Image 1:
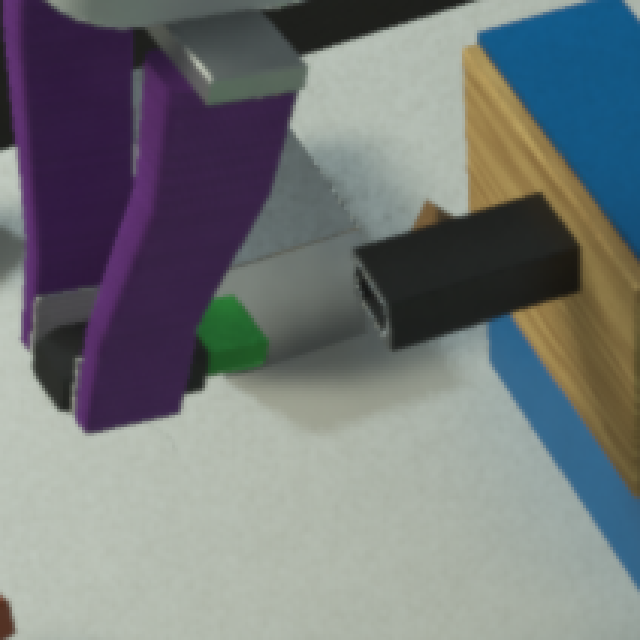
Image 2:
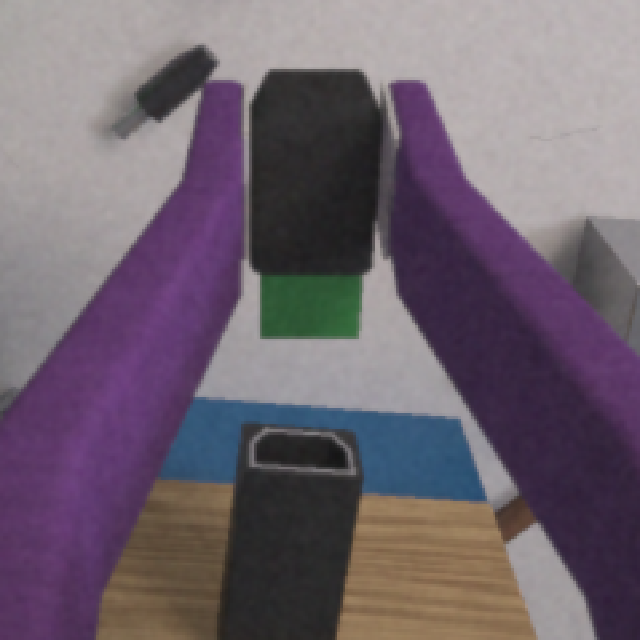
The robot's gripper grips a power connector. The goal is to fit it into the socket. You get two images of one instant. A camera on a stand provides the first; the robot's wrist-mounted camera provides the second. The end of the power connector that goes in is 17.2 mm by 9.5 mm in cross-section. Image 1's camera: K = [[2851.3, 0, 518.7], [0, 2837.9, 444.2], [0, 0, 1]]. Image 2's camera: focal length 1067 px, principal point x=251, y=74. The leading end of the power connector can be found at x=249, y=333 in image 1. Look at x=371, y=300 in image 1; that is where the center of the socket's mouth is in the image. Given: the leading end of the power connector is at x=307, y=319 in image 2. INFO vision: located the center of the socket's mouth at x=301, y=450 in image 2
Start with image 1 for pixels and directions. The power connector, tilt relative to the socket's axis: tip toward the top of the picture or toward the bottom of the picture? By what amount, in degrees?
5° down
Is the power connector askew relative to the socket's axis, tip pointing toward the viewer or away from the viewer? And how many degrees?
14° away
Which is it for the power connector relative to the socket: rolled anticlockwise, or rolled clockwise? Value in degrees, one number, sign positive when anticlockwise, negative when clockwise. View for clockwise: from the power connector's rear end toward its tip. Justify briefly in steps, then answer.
Across its tip, its midline runs from x=246, y=350 to x=252, y=317
Matched to the socket, that would run from x=246, y=350 to x=252, y=316
So it's rolled about 1° clockwise
So: -1
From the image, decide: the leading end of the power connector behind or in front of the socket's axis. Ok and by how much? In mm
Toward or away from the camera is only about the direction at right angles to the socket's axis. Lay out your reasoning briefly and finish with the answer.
Image 1: tip at x=249, y=333, socket at x=371, y=300
Image 2: tip at x=307, y=319, socket at x=301, y=450
Let g be the gap along the axis, d the offset away from image 1's camera, and s the offset downward in image 1
s ≈ -1.0 mm
In image 1 it looks 28.2 mm out along the axis: 0.97 g + 0.24 d = 28.2
In image 2 it looks -2.1 mm across the axis (right is positive): 0.6 d - 0.8 s = -2.1
Solving: g = 30.3 mm, d = -4.8 mm
So: 4.8 mm in front
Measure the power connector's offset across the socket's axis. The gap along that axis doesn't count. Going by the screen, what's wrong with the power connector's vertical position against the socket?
It's high
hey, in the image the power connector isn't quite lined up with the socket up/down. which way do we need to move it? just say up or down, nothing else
down
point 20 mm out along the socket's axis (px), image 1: x=289, y=325
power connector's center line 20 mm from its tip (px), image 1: x=168, y=350
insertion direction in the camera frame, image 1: [0.91, -0.30, 0.28]
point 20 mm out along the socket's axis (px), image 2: x=314, y=358
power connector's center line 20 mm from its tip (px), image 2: x=311, y=231
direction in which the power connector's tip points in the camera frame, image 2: [0.00, 0.86, 0.51]
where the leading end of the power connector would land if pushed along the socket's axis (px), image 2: x=287, y=463
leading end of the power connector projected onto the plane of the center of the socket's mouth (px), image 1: x=375, y=294
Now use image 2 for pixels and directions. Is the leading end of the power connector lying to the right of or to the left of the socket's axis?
left
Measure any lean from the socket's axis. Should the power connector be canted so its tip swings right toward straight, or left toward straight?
Left
